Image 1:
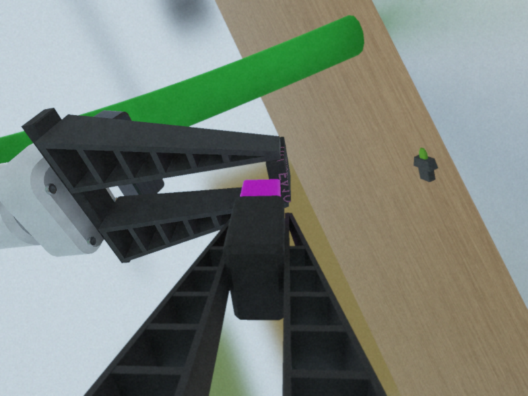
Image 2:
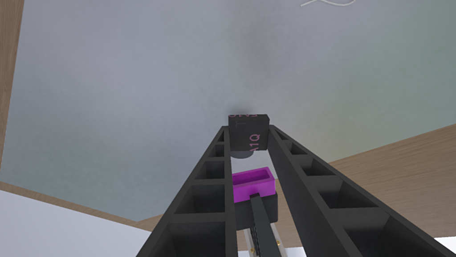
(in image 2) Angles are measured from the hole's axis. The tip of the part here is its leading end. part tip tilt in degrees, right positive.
-7
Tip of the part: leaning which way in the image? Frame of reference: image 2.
Left
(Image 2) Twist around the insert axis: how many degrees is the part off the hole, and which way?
7°, clockwise
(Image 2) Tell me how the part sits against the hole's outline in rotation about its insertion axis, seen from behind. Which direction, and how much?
Clockwise, 7 degrees
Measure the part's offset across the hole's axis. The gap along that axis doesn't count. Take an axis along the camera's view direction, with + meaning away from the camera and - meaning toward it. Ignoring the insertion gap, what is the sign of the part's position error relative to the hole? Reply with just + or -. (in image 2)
+
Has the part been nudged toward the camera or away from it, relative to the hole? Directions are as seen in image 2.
Away from it
